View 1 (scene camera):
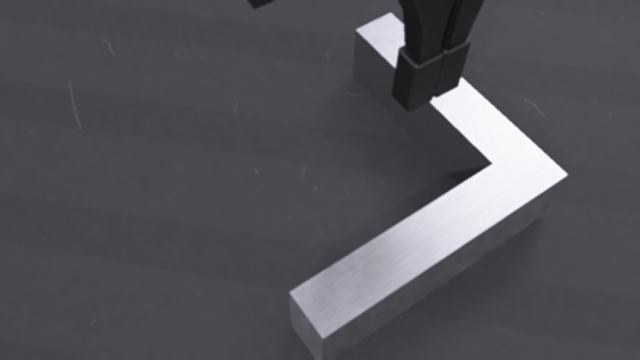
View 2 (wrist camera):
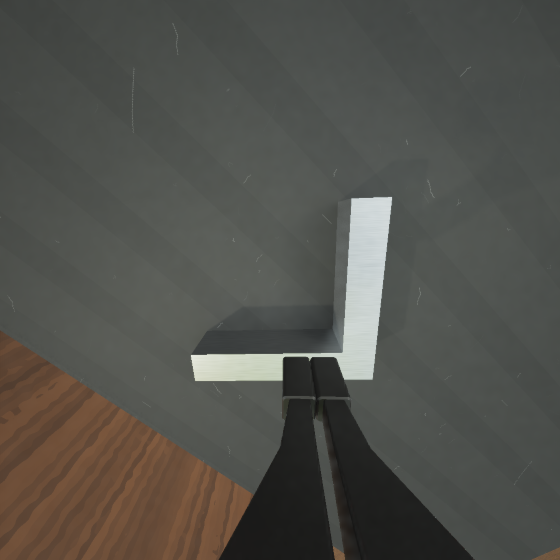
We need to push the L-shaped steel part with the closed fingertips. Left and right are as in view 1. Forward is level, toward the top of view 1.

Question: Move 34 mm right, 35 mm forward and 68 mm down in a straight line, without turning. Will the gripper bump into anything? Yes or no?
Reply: Yes
